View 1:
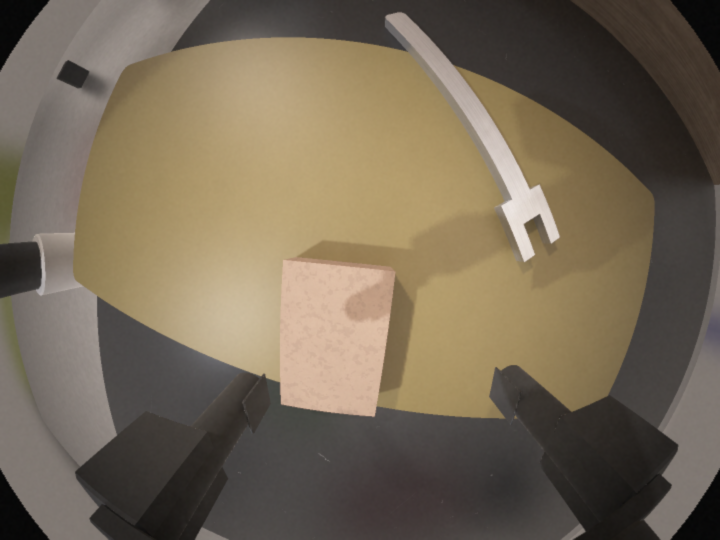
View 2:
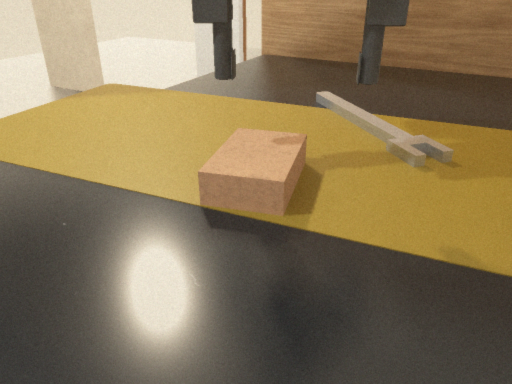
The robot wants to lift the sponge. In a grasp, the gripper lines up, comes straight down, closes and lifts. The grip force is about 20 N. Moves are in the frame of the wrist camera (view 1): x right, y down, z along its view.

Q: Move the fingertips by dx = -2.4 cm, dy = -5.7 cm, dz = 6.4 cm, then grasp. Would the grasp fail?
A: Yes
